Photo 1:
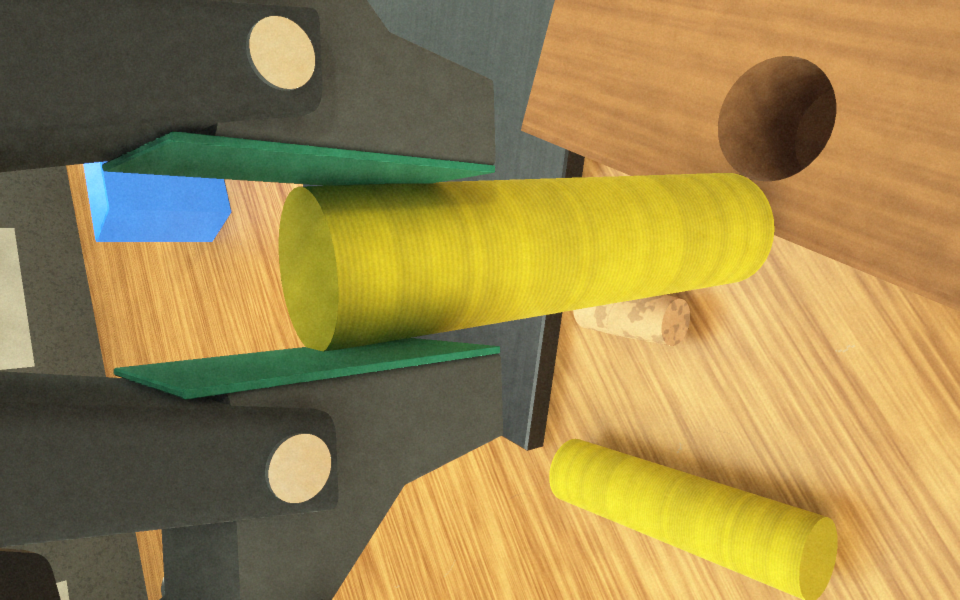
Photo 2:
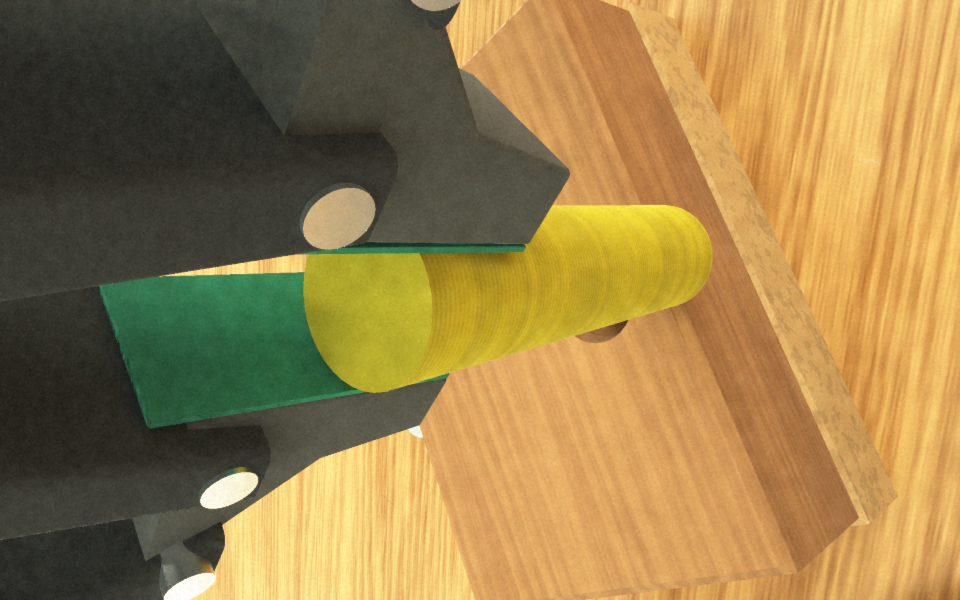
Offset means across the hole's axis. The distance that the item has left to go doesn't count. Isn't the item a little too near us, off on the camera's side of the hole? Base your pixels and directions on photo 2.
Yes
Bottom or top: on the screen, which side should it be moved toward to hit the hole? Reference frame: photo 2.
bottom
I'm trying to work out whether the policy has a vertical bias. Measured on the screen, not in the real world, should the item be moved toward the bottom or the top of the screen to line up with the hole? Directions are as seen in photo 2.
Bottom
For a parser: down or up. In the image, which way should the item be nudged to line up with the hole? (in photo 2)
down
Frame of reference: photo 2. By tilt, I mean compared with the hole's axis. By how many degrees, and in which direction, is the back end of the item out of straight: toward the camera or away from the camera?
8°, toward the camera
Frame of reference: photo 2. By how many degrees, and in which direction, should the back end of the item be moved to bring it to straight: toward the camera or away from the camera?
8°, away from the camera
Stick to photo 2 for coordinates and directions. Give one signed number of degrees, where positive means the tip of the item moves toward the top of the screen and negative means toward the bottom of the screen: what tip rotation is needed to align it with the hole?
-2
